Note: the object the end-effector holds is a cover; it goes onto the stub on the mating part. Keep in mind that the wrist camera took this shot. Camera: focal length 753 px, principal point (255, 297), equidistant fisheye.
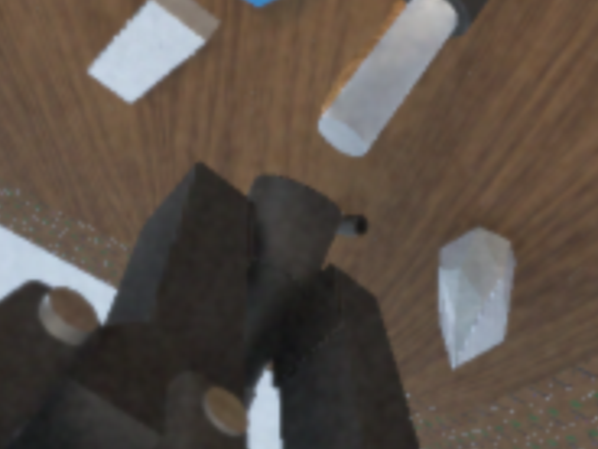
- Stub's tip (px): (341, 137)
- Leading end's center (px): (299, 197)
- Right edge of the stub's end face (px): (364, 154)
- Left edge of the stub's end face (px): (318, 120)
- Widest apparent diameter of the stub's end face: 56 px
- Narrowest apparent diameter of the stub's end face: 24 px
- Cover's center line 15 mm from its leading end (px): (259, 284)
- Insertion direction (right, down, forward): [0.57, -0.79, 0.21]
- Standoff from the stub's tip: 13 mm
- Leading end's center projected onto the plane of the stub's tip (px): (343, 137)
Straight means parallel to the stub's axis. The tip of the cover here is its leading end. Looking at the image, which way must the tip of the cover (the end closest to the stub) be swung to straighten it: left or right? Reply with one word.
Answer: right
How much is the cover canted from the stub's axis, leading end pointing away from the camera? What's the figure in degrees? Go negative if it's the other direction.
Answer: -3
